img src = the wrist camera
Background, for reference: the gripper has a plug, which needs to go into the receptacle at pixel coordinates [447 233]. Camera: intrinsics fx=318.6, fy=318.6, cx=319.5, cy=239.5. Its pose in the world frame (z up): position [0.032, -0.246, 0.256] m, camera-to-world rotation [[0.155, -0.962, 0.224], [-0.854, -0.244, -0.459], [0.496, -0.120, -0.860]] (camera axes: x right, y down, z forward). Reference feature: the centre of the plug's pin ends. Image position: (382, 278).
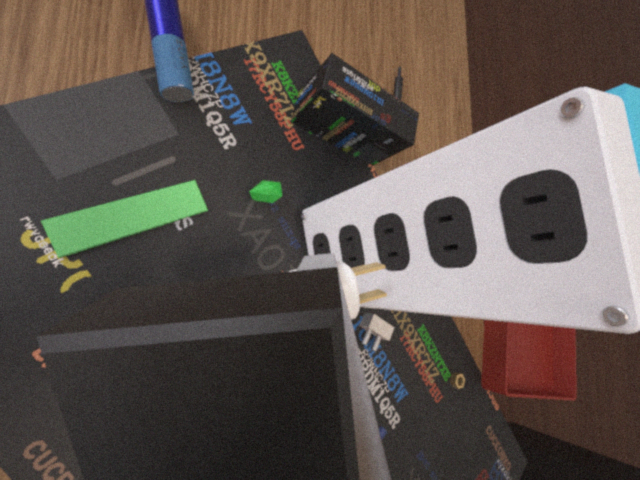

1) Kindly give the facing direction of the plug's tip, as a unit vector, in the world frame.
[0.40, -0.90, 0.17]
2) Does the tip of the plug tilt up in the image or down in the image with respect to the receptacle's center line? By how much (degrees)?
2 degrees up
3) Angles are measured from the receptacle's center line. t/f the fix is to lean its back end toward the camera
true
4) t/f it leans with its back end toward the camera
false
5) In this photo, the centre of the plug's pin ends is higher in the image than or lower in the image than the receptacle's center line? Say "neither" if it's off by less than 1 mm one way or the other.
Lower
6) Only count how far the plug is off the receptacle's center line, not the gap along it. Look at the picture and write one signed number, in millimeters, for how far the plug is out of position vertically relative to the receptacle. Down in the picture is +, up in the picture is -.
+13.4 mm
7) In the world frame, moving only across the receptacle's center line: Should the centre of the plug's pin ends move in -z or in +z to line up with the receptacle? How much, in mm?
17.8 mm +z
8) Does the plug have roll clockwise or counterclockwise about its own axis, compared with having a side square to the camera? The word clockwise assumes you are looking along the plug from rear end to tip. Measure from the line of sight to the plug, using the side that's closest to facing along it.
Clockwise
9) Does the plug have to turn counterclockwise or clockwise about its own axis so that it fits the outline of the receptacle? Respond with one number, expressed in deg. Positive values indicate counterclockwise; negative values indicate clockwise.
15
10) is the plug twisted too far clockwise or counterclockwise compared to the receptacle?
clockwise
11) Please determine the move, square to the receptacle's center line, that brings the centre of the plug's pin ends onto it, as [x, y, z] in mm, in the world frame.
[13.9, 5.5, 17.8]
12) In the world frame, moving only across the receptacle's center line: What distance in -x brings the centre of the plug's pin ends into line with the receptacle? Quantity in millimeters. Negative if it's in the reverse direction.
-13.9
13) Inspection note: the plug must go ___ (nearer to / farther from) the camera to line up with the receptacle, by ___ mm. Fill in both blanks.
Nearer to, 19.0 mm
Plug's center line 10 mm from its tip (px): (362, 284)
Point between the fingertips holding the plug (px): (323, 289)
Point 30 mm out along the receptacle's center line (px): (397, 242)
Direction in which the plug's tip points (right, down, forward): [0.92, -0.18, 0.36]
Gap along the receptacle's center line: 25.6 mm
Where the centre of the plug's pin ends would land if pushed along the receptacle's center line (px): (422, 268)
